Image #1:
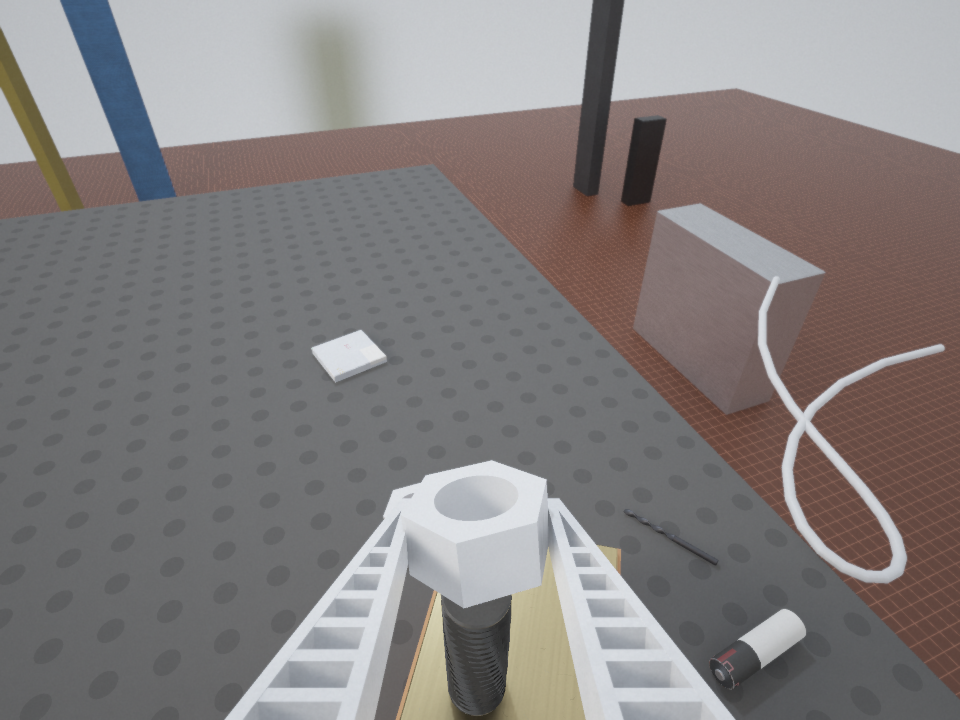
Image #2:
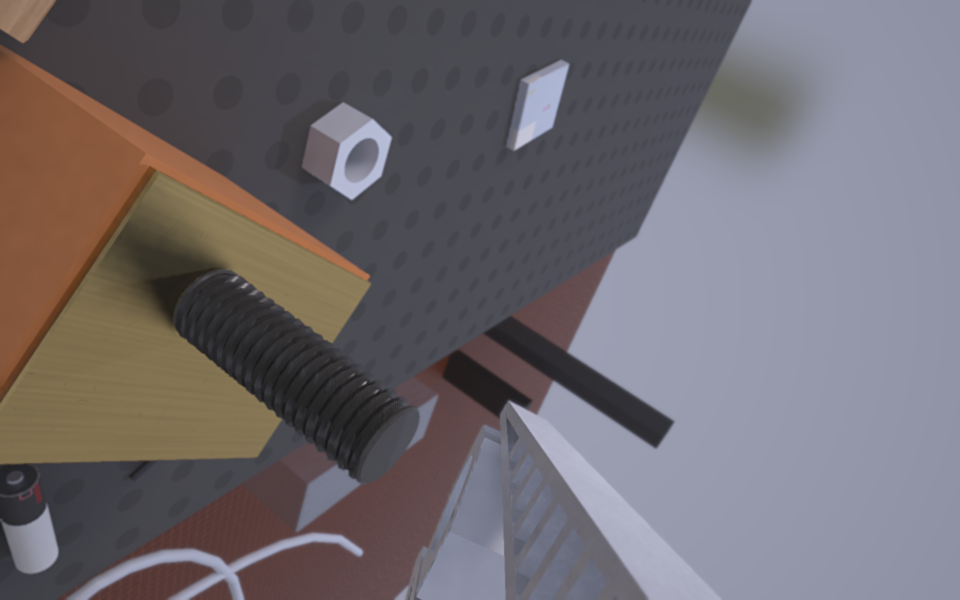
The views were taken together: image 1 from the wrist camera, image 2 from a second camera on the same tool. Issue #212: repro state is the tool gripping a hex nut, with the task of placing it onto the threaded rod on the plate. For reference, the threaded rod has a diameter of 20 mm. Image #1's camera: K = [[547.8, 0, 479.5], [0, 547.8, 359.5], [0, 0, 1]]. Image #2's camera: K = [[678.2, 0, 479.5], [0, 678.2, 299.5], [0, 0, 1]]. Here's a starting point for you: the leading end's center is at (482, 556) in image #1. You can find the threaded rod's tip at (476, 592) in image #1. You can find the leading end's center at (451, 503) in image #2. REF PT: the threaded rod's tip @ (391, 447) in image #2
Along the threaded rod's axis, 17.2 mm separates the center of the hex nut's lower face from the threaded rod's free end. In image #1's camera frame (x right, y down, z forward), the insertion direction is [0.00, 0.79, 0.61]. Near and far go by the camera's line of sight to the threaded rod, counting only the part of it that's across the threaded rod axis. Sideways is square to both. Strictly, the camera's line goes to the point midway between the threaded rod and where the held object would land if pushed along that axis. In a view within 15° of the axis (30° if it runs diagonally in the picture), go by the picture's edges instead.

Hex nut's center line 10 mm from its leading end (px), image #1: (478, 521)
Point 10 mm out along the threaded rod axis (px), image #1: (476, 571)
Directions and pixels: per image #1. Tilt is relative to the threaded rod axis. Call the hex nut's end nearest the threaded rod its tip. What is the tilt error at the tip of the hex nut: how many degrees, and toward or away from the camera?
21° toward the camera
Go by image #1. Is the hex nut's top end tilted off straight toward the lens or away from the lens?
Away from the lens, 21 degrees.
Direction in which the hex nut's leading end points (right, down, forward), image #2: [-0.91, -0.40, 0.01]
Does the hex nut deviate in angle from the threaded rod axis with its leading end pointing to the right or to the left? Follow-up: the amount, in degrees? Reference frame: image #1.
Right, 5°
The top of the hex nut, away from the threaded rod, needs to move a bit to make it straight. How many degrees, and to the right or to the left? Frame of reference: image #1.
5° to the right
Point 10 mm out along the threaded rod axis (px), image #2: (427, 475)
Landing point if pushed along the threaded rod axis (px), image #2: (387, 453)
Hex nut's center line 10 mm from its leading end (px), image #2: (497, 524)
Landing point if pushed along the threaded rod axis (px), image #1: (482, 592)
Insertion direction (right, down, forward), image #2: [-0.79, -0.51, 0.34]
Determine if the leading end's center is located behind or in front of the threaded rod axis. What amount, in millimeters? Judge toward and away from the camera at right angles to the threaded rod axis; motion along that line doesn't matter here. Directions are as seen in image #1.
0.0 mm
